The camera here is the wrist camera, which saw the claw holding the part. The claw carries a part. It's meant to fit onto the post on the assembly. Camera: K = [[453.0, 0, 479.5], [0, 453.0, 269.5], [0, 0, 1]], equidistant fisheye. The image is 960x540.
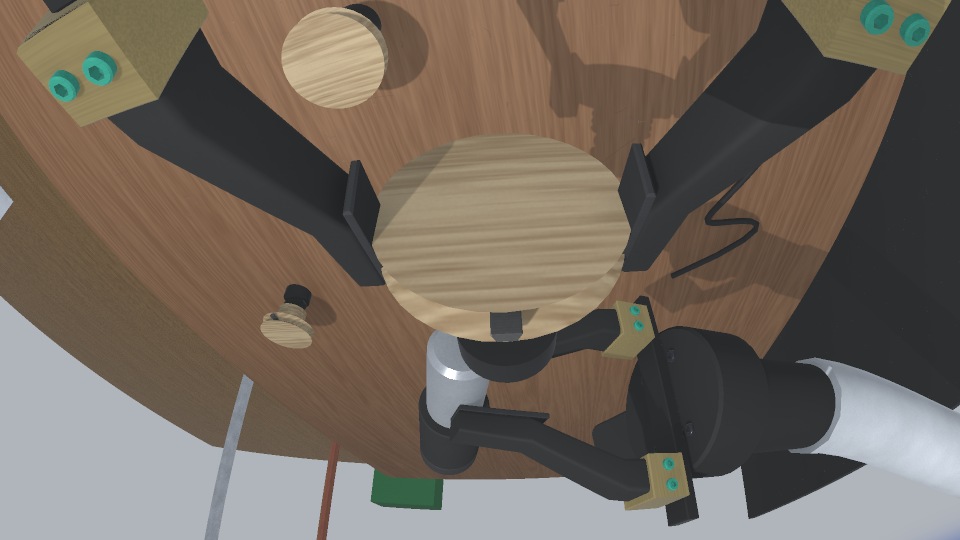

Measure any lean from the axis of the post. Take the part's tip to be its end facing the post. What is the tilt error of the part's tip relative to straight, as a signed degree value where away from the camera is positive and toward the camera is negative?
+2°

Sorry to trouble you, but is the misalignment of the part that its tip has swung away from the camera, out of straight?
Yes

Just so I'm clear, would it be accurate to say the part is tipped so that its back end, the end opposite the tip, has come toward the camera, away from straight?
Yes

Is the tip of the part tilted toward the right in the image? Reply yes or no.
yes

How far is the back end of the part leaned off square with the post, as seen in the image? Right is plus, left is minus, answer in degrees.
-10°

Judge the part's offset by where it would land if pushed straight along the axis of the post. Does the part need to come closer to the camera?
Yes.

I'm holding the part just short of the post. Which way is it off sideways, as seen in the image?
Right.
